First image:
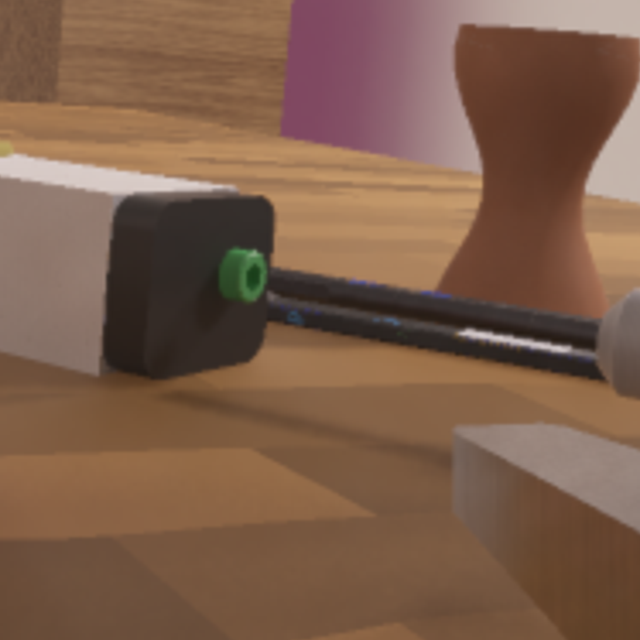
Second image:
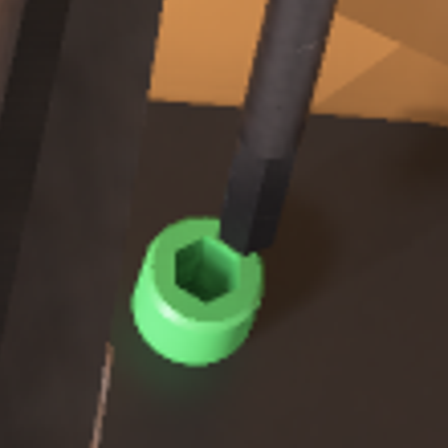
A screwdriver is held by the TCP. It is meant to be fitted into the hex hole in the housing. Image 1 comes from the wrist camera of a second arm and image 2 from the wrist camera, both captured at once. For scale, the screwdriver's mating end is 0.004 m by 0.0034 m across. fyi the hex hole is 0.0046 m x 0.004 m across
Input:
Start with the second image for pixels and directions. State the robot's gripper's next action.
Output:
Tilt the screwdriver's back end 4.0 degrees right, pivoting on its tip. Roll it 6.2 degrees counterclockwise, as seen from its back end. Move the screwdriver 1.5 mm left. Then slide it straight in.
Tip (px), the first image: (273, 282)
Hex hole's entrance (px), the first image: (253, 277)
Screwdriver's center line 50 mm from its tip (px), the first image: (607, 339)
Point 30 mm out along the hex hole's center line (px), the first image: (432, 311)
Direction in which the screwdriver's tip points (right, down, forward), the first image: [-0.83, -0.11, 0.54]
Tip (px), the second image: (246, 229)
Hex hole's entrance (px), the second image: (206, 269)
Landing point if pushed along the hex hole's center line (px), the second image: (230, 273)
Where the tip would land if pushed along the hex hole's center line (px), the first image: (248, 277)
